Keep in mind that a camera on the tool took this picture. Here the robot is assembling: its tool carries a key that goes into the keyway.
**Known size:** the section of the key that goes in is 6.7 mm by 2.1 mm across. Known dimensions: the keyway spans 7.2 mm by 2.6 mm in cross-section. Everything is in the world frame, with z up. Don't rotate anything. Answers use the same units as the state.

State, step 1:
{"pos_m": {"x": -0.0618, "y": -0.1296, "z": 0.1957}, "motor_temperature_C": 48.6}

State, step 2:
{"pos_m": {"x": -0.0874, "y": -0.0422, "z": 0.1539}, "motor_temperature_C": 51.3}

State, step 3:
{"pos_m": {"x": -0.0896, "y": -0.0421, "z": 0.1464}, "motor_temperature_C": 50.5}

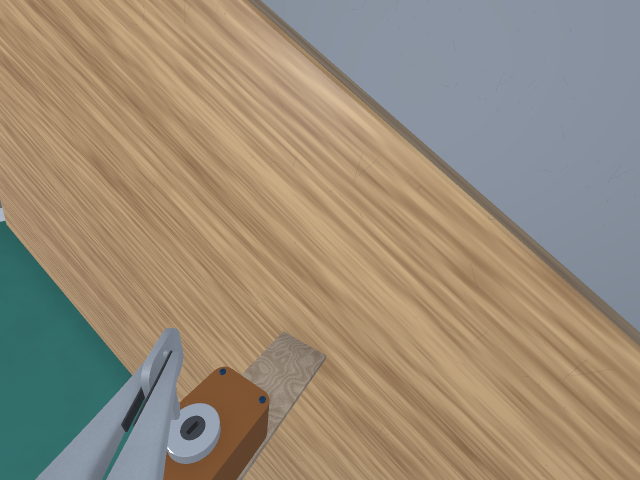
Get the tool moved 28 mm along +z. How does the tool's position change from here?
{"x": 0.0000, "y": 0.0000, "z": 0.0280}

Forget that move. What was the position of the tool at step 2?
{"x": -0.0874, "y": -0.0422, "z": 0.1539}
